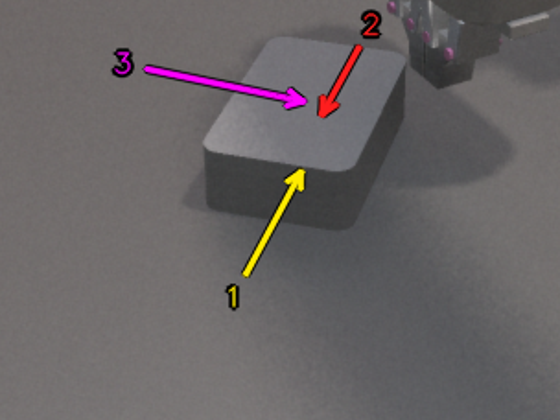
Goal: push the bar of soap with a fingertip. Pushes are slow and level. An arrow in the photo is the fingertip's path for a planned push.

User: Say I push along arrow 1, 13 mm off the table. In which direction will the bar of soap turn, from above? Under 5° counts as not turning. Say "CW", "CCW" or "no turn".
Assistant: no turn
